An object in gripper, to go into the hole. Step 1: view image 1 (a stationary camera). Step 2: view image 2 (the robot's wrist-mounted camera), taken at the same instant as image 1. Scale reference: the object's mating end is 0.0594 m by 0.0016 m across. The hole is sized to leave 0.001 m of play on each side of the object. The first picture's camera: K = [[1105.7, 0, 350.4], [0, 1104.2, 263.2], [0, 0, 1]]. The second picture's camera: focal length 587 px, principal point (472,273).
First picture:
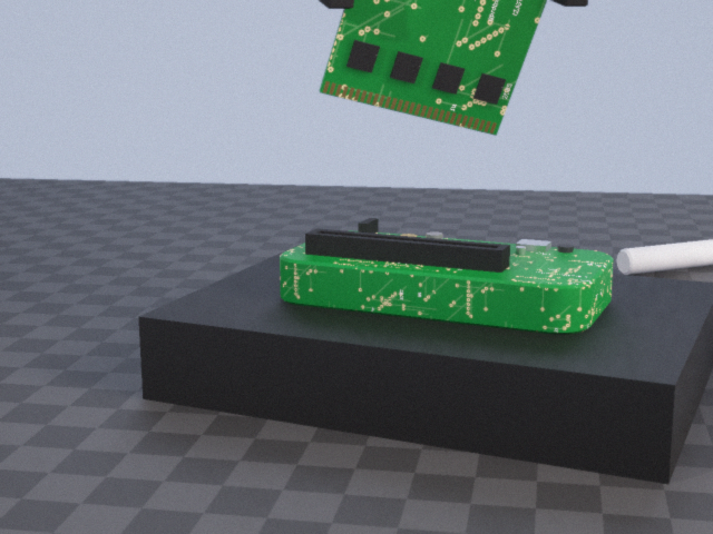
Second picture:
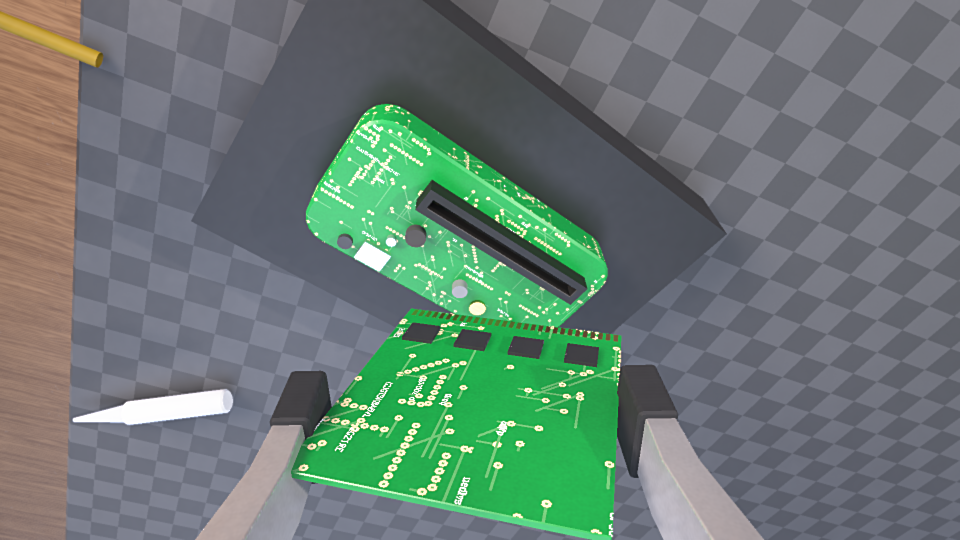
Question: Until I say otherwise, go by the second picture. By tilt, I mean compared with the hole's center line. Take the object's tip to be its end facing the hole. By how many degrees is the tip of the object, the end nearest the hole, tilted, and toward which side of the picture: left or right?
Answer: 13° to the right

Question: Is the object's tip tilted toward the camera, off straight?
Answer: No.

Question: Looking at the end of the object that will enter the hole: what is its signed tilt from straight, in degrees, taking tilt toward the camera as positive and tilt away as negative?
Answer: -15°

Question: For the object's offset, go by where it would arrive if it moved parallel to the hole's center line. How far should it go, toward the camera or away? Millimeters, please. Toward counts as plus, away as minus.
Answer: -3 mm

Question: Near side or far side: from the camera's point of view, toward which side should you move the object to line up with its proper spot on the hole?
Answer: Far side

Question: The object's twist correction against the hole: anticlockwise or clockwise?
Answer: The twist correction is clockwise.
